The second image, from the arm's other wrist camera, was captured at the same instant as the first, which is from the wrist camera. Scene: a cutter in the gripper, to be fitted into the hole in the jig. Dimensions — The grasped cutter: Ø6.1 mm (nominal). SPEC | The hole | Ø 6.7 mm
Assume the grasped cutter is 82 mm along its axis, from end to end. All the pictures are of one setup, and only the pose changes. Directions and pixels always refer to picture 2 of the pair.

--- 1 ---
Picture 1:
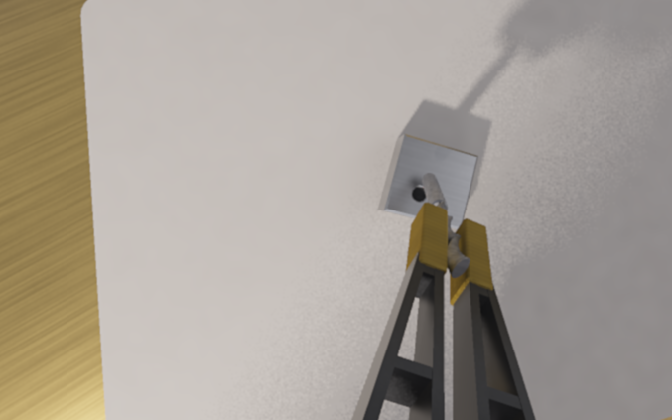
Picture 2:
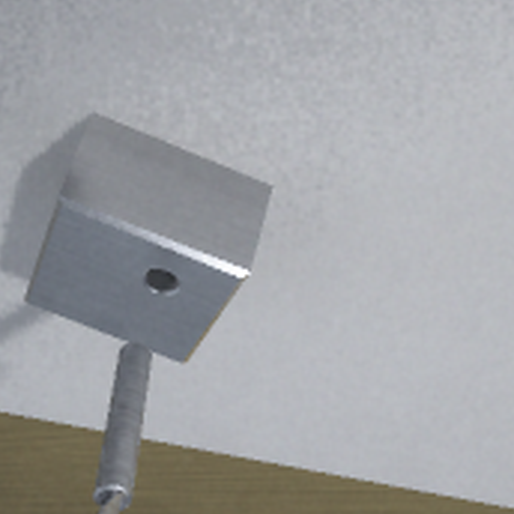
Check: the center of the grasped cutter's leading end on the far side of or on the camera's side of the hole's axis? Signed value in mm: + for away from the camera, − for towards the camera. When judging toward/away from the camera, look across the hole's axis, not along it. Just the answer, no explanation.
5.9
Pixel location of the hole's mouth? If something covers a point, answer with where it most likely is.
[161, 282]

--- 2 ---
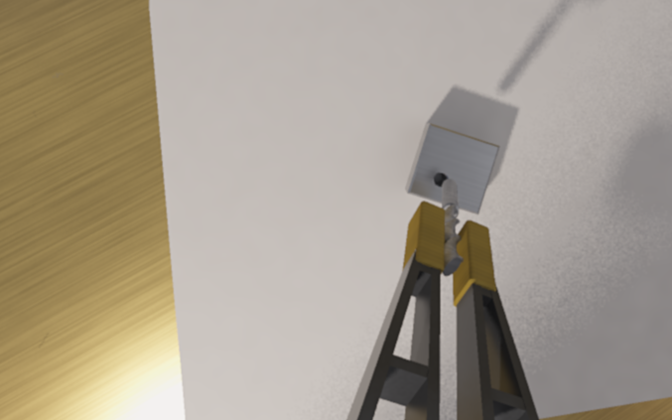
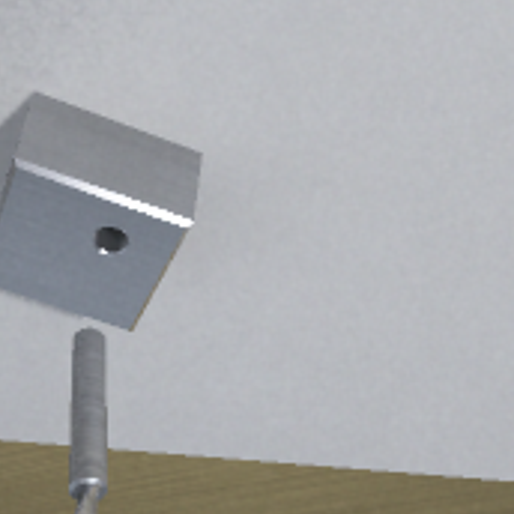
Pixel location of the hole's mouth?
[110, 241]
